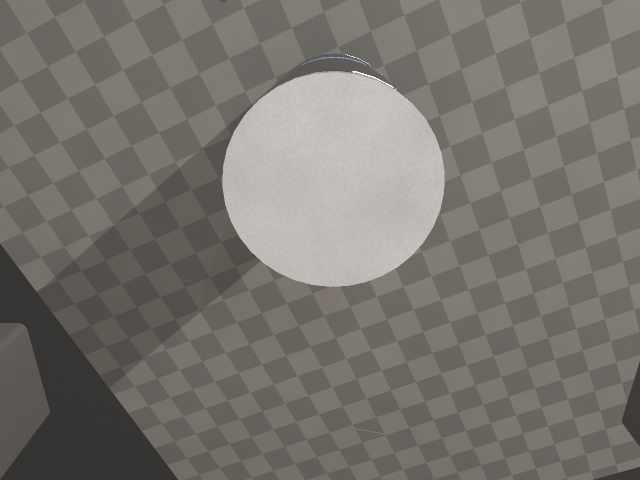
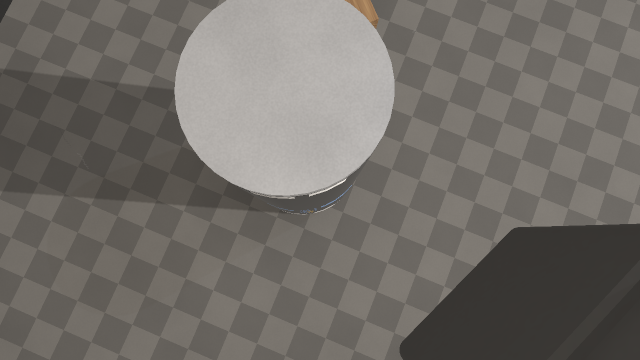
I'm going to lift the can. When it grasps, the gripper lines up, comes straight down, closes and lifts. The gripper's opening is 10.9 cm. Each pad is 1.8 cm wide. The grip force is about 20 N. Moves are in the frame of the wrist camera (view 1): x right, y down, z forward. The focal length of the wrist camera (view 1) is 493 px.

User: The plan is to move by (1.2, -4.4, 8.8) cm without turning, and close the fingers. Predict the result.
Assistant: It's held firmly, and lifts cleanly.
